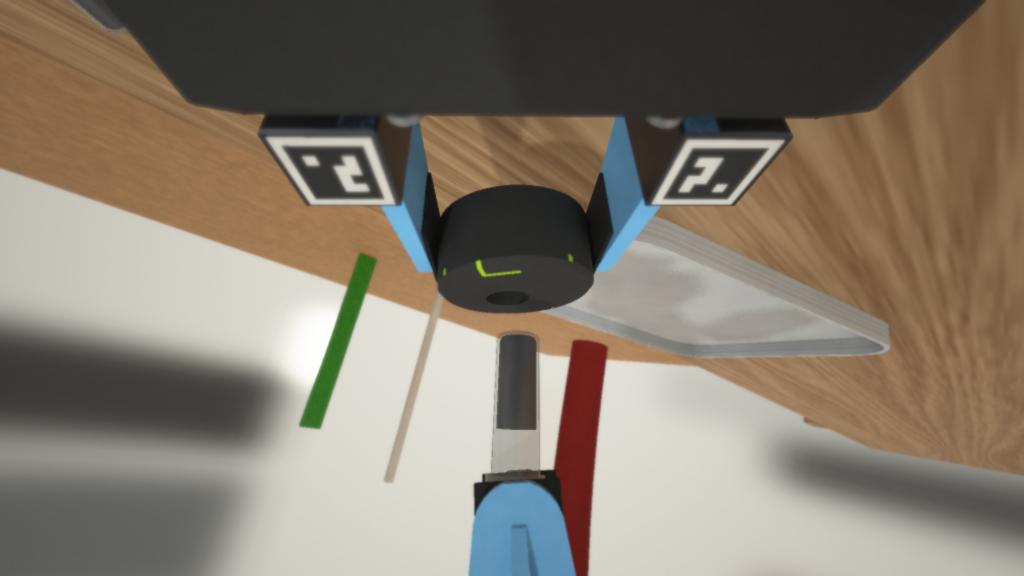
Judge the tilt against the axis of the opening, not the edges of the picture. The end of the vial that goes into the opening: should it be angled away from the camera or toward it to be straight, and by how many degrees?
Toward the camera, 2.8°
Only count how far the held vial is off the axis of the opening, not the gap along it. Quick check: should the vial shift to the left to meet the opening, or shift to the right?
It should shift to the left.
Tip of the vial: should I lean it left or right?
Left.
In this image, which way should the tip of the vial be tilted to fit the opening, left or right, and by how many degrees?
Left, 4.1 degrees
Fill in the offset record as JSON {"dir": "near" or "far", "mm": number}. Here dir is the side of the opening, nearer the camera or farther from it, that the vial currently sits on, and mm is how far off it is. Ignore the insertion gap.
{"dir": "near", "mm": 2}
